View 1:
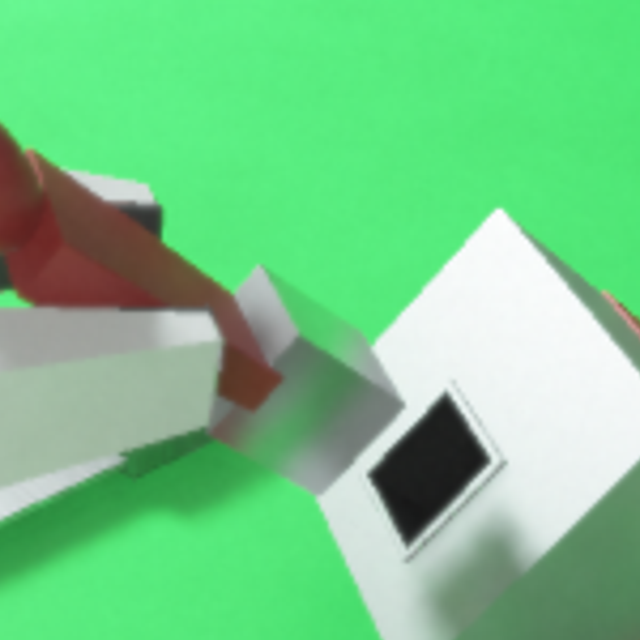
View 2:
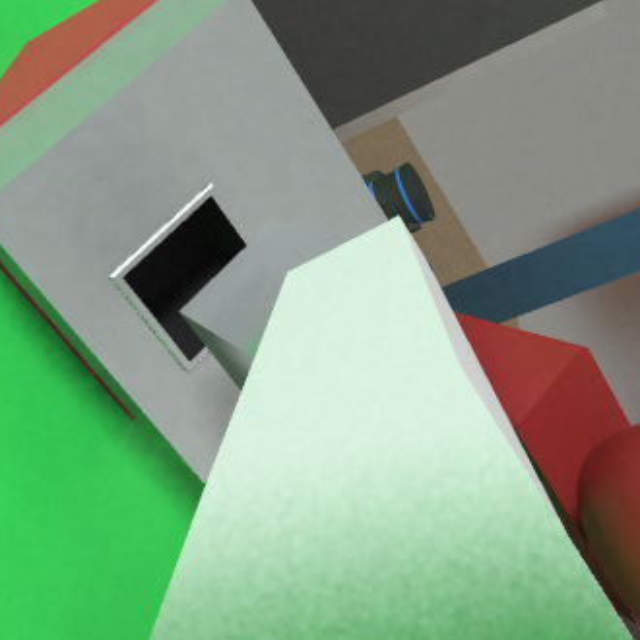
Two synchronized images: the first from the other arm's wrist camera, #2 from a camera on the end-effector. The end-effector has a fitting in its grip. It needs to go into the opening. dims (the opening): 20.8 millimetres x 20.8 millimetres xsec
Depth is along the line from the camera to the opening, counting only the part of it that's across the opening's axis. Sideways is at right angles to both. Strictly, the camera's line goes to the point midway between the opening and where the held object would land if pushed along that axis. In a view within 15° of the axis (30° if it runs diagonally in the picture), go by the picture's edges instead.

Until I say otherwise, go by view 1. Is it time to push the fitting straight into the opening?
Yes. It's lined up and straight, so guide it straight in.

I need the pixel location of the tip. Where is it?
x=345, y=415

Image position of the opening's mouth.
x=427, y=467

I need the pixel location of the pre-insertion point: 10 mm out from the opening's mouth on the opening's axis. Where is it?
x=388, y=442

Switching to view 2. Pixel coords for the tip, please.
x=260, y=309

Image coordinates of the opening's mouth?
x=200, y=278

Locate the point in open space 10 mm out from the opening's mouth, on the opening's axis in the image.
x=228, y=293

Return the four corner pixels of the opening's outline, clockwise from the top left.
x=122, y=277, x=211, y=195, x=271, y=280, x=189, y=362

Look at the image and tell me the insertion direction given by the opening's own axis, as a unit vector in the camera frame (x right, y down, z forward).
[-0.48, -0.09, 0.87]

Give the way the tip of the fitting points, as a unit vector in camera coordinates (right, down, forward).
[-0.48, -0.09, 0.87]

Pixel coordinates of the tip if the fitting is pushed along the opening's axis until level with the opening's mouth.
x=200, y=278

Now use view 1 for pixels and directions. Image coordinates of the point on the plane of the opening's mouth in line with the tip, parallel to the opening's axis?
x=427, y=467
